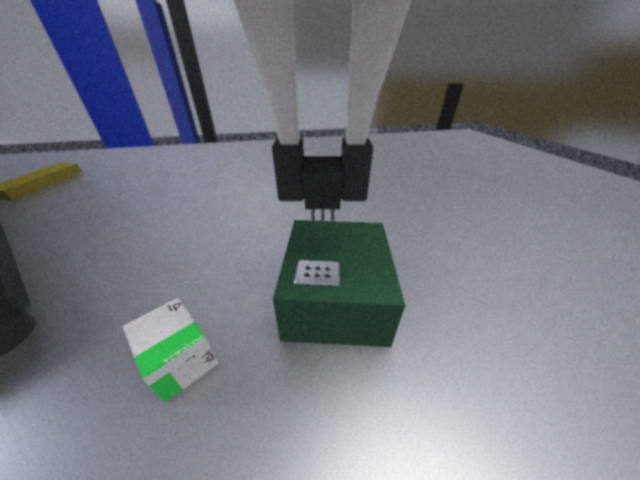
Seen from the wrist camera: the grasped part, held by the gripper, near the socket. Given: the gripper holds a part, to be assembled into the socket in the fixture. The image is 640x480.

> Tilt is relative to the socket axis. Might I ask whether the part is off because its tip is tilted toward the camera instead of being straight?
No
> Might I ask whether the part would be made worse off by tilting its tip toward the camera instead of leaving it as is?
No
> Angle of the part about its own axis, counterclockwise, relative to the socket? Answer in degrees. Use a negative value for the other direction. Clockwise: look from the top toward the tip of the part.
2.9
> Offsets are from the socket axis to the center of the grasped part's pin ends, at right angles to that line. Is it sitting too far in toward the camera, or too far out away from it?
Too far out away from it
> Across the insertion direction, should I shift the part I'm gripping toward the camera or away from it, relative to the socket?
I should shift it toward the camera.
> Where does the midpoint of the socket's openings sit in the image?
(317, 271)
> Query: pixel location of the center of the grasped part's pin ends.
(322, 215)
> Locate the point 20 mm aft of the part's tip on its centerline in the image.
(322, 170)
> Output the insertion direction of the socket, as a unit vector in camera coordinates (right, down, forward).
[-0.01, 0.79, 0.61]
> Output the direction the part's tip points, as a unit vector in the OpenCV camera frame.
[0.01, 0.56, 0.83]
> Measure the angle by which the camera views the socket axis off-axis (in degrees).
46.5 deg
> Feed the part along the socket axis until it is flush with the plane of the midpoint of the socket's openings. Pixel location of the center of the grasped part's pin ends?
(322, 244)
